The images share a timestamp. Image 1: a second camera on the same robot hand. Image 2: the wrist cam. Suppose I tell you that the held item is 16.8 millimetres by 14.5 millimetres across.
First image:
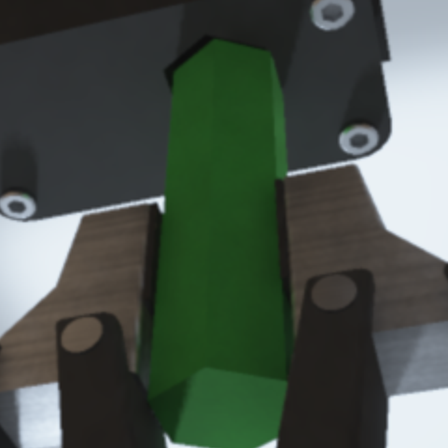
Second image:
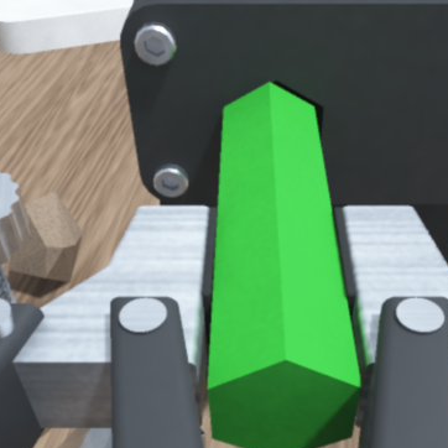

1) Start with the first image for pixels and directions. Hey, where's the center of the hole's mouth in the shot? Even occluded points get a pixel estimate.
(221, 83)

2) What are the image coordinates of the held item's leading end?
(229, 84)

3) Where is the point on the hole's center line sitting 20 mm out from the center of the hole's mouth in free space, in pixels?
(221, 174)

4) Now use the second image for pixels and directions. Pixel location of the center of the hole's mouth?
(275, 131)

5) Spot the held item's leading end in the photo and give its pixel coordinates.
(268, 130)

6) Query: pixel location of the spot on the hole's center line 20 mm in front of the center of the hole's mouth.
(278, 201)

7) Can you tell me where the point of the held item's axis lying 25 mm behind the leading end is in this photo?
(273, 222)

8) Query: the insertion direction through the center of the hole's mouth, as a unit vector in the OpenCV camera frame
[0.00, -0.69, 0.72]

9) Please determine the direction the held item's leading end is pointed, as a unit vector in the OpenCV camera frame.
[-0.01, -0.69, 0.72]

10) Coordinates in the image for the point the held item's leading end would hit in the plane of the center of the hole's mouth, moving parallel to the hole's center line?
(268, 130)

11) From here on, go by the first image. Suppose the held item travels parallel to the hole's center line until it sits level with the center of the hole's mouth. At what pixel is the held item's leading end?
(229, 83)

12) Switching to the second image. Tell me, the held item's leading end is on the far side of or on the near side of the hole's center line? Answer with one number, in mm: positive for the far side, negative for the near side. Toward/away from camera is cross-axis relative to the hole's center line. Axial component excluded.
-0.4

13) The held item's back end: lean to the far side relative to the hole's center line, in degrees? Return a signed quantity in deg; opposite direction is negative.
0

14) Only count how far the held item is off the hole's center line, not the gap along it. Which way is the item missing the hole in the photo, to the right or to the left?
It's missing it to the left.
